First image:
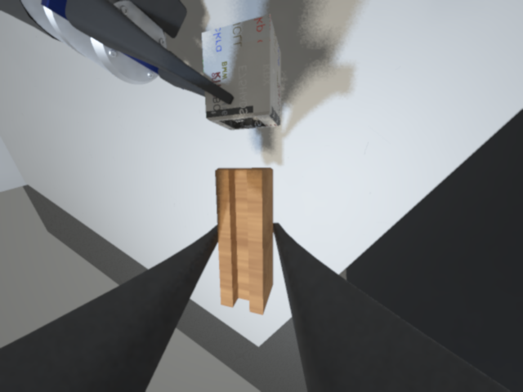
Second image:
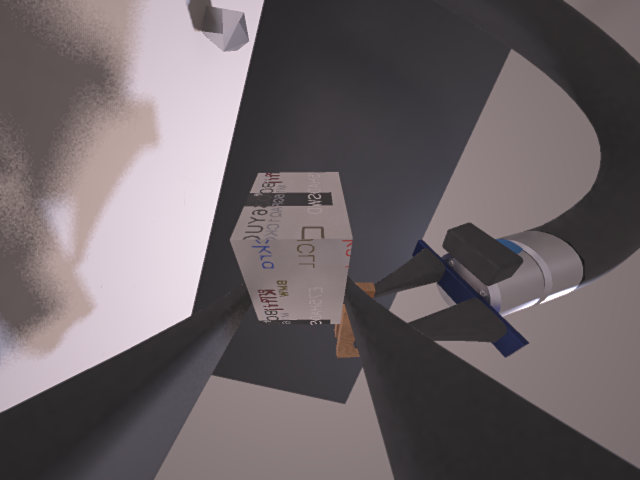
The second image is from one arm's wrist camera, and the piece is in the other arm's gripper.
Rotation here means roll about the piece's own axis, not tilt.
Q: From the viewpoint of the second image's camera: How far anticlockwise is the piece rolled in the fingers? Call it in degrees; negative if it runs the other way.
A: -17
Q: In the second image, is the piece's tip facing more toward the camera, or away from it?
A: Toward
